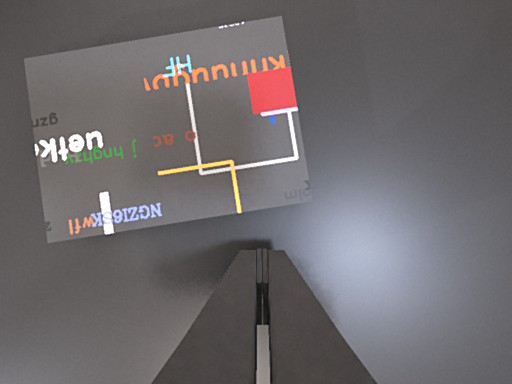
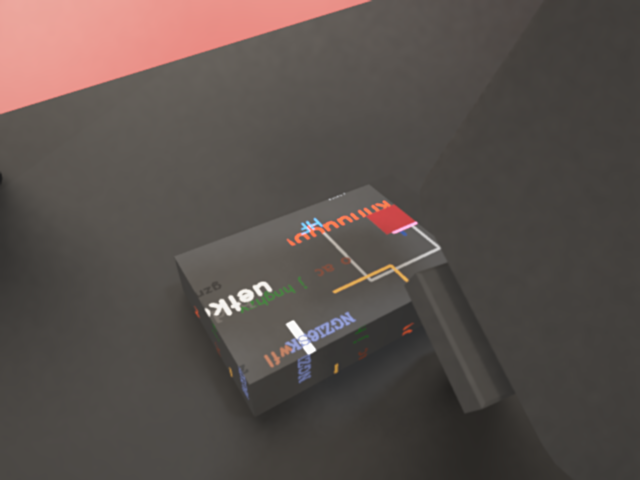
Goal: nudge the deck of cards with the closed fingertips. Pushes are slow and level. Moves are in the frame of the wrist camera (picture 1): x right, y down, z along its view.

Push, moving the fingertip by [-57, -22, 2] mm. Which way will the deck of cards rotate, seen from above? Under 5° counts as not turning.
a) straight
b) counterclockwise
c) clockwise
c
